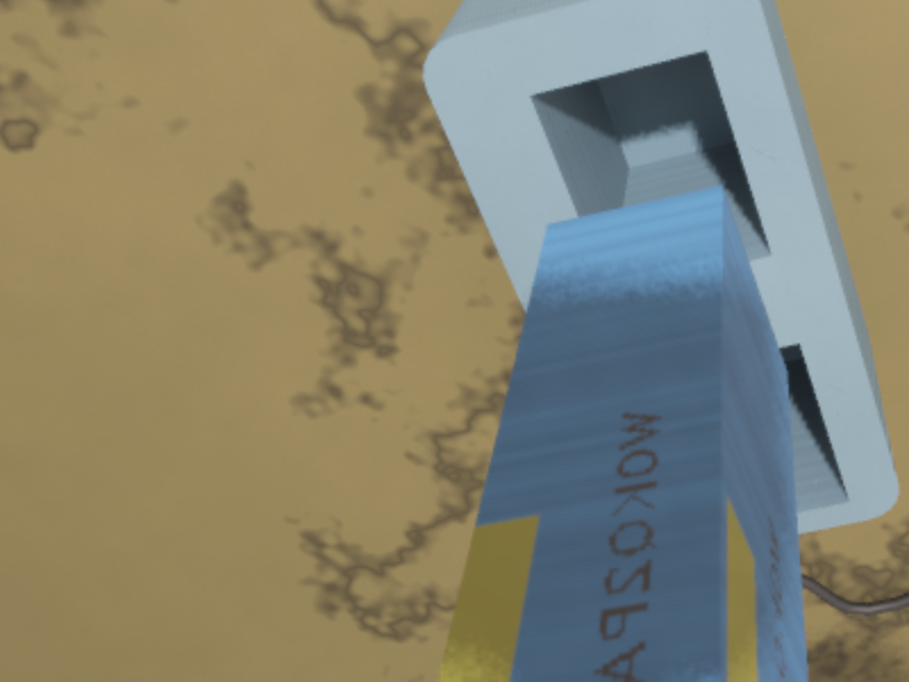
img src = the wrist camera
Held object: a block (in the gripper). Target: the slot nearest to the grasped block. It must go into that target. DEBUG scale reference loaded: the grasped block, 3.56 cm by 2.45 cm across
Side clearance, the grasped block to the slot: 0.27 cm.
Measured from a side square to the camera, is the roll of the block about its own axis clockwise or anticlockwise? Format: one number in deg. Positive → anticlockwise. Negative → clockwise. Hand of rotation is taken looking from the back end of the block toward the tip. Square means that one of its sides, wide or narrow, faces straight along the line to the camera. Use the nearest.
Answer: 20
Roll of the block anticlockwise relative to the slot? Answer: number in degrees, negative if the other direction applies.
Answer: 0
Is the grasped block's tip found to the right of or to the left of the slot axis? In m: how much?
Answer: Right, 0.0044 m
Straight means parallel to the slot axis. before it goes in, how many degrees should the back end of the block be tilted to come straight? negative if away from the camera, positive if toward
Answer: +5°
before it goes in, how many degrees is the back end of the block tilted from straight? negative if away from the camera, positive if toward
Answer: -5°
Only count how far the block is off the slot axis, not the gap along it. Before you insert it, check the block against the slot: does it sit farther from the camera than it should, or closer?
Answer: Farther
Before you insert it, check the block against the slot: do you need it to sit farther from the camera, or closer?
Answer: Closer
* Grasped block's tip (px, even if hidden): (673, 297)
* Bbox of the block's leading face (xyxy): [554, 187, 781, 394]
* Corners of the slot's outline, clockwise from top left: (529, 95), (707, 50), (772, 255), (608, 293)
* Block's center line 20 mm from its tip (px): (665, 414)
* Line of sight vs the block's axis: 44°
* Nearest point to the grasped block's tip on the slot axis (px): (642, 289)
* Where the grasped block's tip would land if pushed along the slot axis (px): (680, 185)
